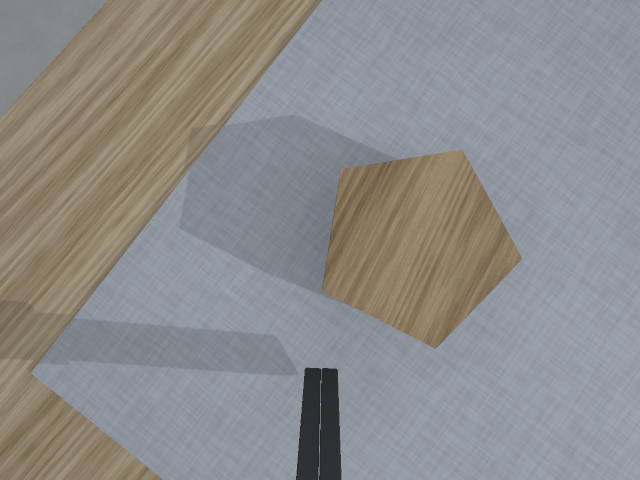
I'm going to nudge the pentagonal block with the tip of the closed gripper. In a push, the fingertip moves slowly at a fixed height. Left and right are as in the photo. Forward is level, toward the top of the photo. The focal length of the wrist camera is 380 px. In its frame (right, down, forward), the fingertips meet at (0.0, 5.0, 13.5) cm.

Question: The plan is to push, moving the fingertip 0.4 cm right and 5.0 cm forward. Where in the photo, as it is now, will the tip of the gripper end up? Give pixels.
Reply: (331, 238)

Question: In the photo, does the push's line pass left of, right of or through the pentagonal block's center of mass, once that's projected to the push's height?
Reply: Left of it

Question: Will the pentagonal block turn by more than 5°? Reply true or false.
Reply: true

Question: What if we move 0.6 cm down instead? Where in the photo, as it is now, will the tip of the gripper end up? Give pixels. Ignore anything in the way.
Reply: (321, 376)
